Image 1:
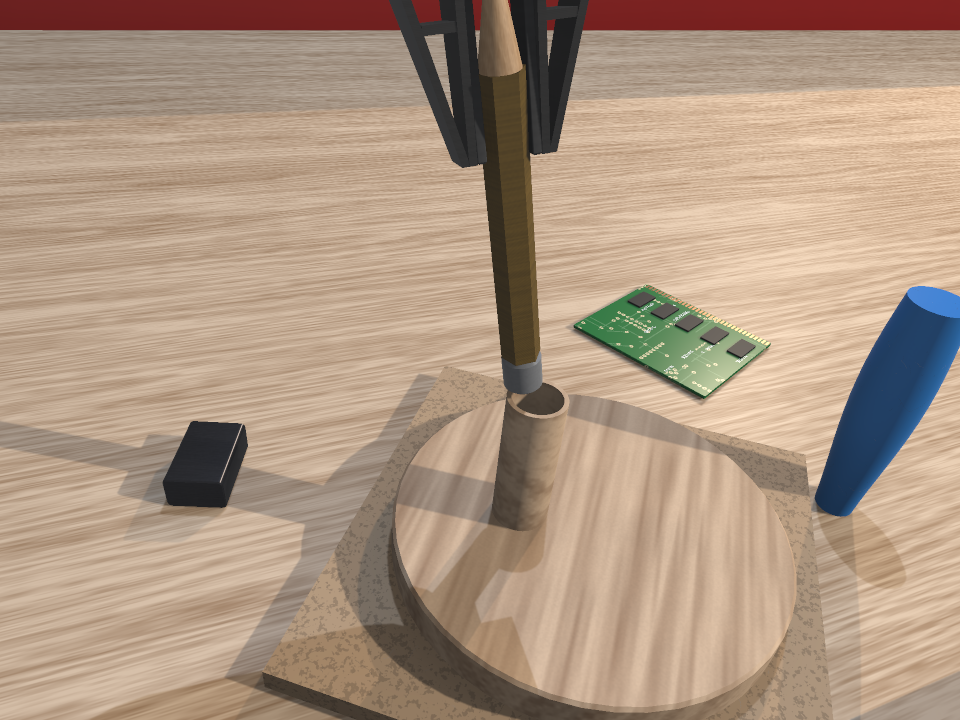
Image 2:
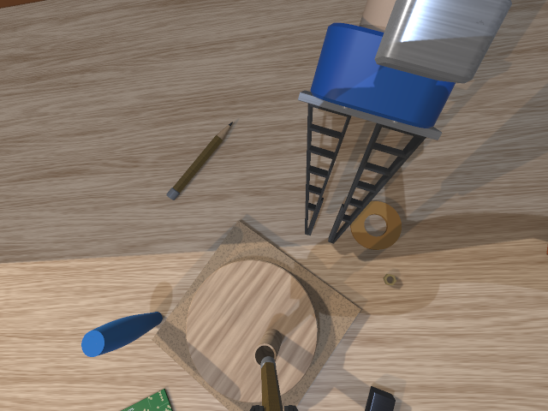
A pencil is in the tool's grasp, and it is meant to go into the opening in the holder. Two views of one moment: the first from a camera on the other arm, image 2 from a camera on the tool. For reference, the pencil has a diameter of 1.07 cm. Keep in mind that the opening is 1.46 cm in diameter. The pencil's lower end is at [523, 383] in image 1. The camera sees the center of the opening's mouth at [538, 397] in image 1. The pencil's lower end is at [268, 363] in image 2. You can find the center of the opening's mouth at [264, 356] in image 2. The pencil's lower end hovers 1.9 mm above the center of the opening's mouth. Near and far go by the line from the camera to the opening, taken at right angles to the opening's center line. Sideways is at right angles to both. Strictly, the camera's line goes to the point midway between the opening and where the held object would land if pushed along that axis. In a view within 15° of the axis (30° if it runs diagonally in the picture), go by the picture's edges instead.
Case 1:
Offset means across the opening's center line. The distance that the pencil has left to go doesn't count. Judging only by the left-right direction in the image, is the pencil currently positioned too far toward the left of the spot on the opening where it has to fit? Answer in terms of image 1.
Yes
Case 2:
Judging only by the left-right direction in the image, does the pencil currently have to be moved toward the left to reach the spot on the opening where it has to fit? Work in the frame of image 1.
No
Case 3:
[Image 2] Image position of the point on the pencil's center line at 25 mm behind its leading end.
[269, 378]
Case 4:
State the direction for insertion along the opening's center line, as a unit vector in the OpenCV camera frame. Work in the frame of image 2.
[0.13, 0.18, 0.98]
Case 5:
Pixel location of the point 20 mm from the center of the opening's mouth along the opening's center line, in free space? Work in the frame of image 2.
[260, 366]
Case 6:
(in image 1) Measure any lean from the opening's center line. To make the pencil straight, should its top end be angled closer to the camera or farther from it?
It should be angled farther from the camera.
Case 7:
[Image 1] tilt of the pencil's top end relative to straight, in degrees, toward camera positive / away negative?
+5°
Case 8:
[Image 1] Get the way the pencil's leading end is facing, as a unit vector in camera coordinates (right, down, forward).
[0.09, 0.77, 0.63]
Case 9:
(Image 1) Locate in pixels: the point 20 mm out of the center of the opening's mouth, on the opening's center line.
[547, 337]
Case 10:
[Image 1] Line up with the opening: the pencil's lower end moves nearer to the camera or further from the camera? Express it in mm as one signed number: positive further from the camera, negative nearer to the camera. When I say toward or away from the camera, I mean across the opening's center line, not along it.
-3
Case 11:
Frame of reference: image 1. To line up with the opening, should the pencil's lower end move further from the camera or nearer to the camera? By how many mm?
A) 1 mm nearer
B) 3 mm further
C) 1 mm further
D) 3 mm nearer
D
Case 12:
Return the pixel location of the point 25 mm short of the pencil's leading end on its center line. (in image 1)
[517, 309]
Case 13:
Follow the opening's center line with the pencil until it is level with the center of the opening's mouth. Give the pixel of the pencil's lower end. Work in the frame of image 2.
[268, 362]
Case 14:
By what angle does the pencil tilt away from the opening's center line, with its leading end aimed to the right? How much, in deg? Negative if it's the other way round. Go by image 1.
9
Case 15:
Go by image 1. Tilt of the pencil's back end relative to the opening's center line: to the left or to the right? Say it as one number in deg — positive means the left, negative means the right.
9
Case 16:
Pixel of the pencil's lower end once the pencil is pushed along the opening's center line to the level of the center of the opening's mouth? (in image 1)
[522, 389]
